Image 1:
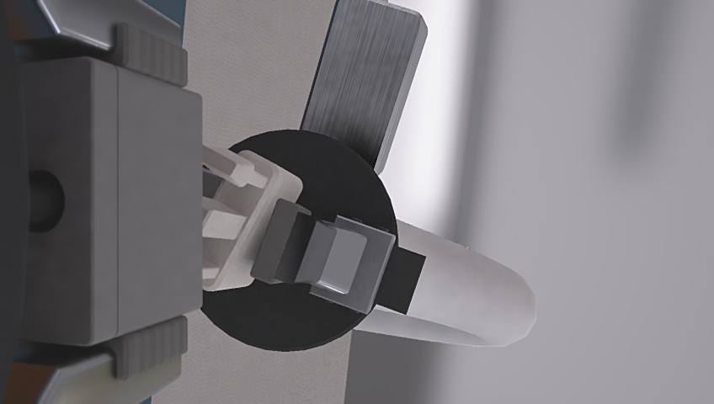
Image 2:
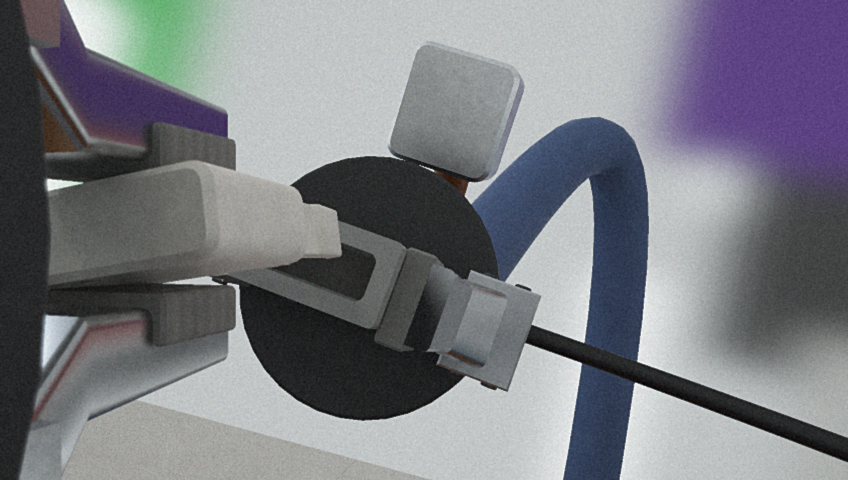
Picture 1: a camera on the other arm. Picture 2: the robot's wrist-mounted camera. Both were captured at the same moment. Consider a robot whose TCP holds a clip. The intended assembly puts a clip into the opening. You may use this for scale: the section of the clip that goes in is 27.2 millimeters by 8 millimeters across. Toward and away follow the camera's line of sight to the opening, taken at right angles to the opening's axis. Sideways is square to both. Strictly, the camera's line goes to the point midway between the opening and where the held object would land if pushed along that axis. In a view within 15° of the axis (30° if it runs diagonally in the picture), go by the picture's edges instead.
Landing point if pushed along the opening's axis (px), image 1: (159, 213)
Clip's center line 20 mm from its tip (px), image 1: (228, 220)
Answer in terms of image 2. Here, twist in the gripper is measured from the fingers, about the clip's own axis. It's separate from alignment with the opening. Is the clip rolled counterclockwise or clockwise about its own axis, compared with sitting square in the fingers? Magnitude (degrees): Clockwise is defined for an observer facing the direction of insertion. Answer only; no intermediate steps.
8.8° counterclockwise
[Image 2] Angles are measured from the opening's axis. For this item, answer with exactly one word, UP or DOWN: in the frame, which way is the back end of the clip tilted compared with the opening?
DOWN
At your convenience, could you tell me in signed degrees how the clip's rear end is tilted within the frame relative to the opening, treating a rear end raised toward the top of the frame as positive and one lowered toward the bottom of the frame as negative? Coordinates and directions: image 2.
-8.2°
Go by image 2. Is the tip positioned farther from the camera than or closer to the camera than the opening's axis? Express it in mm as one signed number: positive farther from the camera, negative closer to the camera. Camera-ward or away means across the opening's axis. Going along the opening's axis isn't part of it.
+2.1
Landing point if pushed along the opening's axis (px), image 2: (289, 249)
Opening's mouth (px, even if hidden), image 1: (159, 201)
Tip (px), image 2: (274, 243)
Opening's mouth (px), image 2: (299, 253)
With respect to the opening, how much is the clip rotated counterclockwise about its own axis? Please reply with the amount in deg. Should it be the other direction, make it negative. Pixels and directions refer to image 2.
+27.2
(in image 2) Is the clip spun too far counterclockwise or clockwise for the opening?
Counterclockwise
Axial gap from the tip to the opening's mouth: 7.9 mm
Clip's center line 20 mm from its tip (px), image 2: (205, 237)
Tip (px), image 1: (187, 212)
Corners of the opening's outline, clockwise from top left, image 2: (240, 205), (378, 256), (360, 304), (221, 251)
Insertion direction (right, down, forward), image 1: [-0.28, 0.00, -0.96]
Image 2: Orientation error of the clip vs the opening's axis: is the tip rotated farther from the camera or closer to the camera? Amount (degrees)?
5.7° closer
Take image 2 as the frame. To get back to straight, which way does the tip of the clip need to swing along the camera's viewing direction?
Away from the camera
